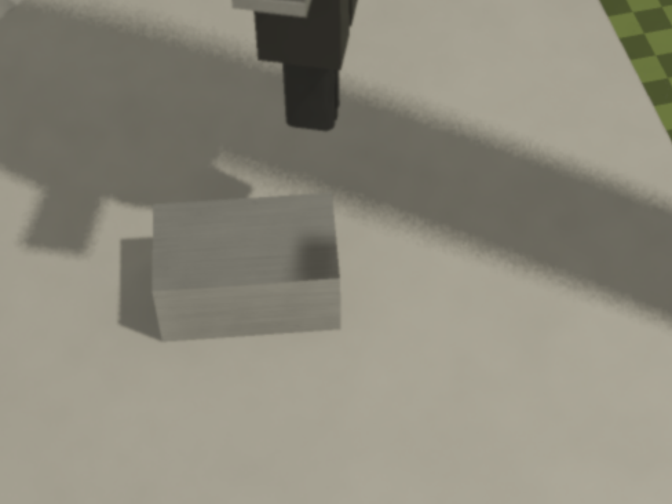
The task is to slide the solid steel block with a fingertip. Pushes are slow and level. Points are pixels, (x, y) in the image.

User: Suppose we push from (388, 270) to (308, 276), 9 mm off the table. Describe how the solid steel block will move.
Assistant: It slides along with almost no turn.
